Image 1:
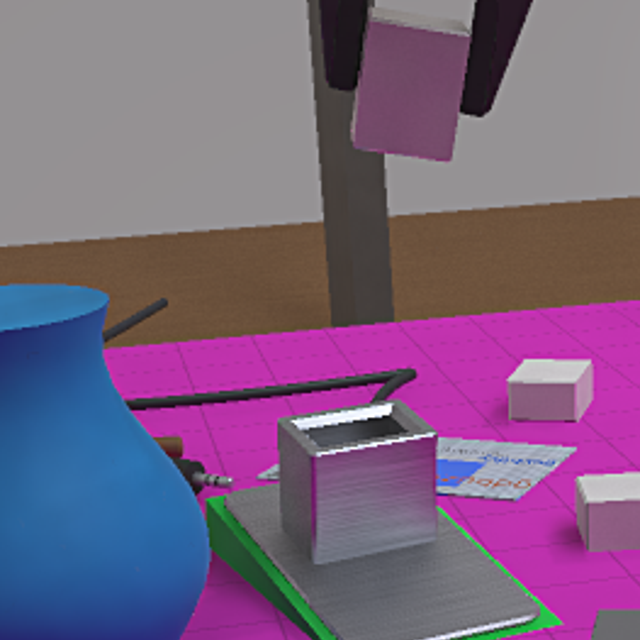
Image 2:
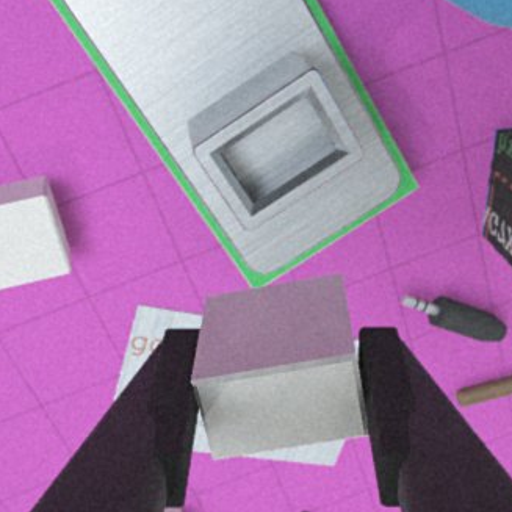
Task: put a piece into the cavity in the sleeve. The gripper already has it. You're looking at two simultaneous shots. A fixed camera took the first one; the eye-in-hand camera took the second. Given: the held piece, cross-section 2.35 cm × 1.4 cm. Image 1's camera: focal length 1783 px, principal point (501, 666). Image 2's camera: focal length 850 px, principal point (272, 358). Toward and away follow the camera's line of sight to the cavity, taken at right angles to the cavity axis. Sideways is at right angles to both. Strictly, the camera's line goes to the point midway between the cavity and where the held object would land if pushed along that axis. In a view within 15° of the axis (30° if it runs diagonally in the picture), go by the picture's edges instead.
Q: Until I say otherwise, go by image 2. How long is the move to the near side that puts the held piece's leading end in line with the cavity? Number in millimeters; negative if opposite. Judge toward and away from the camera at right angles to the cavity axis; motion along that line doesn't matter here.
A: 8
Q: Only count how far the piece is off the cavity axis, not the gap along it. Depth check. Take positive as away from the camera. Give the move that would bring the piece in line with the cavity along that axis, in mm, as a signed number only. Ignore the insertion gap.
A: -8
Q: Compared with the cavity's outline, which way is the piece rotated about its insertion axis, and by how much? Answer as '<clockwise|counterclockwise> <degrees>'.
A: clockwise 21
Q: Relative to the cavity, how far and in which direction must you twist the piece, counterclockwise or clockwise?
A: Twist it 21° counterclockwise.
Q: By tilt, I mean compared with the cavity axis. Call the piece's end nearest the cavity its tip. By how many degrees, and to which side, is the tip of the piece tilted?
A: 8° to the right
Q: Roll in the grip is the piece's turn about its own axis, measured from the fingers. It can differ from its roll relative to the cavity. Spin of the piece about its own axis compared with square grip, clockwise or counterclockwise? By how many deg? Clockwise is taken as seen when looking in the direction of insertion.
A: 10° counterclockwise
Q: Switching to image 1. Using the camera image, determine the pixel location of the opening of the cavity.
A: (356, 425)
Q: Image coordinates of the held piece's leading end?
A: (400, 148)
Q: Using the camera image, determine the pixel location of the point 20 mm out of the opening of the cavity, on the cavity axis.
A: (355, 349)
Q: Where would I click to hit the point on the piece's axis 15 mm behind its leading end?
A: (409, 84)
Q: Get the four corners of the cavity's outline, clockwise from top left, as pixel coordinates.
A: (300, 422), (389, 407), (412, 428), (323, 443)
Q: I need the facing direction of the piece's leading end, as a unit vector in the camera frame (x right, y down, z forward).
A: [-0.17, 0.86, 0.49]
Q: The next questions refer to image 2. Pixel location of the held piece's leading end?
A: (281, 319)
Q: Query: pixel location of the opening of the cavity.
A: (280, 153)
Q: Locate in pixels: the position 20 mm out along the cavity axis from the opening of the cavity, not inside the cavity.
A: (293, 175)
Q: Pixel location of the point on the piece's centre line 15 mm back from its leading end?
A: (281, 360)
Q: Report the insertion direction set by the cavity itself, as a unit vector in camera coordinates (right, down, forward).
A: [-0.14, -0.45, 0.88]
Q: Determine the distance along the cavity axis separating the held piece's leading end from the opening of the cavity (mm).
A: 66
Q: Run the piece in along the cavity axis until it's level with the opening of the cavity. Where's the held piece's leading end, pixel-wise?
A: (241, 206)
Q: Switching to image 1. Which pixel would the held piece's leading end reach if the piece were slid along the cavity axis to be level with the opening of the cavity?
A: (400, 408)
